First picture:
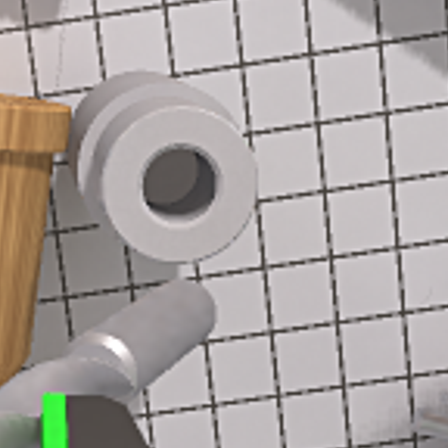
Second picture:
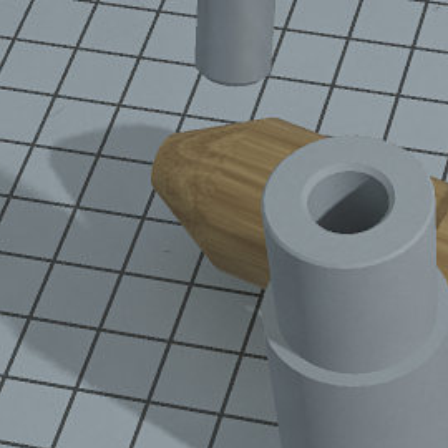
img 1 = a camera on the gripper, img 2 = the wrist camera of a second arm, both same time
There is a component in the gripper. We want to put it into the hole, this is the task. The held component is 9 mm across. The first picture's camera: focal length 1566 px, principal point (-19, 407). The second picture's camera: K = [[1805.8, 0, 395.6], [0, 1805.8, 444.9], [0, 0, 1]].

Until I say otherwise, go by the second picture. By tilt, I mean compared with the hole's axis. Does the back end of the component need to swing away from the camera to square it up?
No
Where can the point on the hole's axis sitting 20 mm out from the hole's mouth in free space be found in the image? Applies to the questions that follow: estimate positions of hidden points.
(338, 82)
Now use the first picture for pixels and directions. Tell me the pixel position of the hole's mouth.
(180, 186)
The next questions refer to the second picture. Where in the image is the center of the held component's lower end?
(232, 72)
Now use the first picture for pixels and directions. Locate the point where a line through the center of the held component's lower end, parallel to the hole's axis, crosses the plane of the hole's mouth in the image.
(170, 289)
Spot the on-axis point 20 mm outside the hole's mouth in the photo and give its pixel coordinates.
(198, 205)
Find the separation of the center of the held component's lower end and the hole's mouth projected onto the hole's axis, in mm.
15.8
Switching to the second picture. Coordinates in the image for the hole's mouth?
(347, 198)
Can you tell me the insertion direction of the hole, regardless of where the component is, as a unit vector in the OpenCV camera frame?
[0.03, 0.54, 0.84]
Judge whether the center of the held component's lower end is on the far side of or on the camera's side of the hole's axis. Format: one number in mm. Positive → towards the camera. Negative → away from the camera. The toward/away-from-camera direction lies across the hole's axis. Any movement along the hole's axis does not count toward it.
-7.5
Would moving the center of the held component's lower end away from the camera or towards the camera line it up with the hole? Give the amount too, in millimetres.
7.5 mm towards
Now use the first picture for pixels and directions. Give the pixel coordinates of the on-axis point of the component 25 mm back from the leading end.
(129, 350)
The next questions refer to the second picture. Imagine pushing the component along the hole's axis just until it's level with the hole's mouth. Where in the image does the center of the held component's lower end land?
(245, 163)
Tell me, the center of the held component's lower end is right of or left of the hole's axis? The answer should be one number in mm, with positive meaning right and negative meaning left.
-12.1
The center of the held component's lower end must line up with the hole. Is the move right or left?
Right
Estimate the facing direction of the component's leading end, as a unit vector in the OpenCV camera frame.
[-0.11, 0.79, 0.61]
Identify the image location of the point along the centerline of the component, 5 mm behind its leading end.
(234, 33)
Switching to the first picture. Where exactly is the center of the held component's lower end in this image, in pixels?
(183, 311)
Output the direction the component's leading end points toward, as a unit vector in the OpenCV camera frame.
[0.37, -0.23, 0.90]
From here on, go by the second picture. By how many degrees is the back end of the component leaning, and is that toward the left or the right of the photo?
10°, toward the right.
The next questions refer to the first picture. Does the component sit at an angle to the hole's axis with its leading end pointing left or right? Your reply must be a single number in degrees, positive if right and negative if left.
21
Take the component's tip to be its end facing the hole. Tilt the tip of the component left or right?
Left
